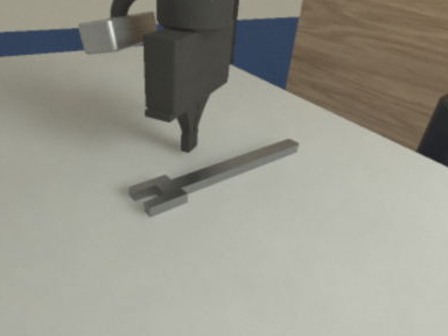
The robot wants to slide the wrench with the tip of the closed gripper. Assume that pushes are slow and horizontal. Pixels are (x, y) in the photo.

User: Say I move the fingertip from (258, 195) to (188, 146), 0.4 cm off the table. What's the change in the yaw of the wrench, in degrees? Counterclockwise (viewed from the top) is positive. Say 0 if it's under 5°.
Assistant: 27
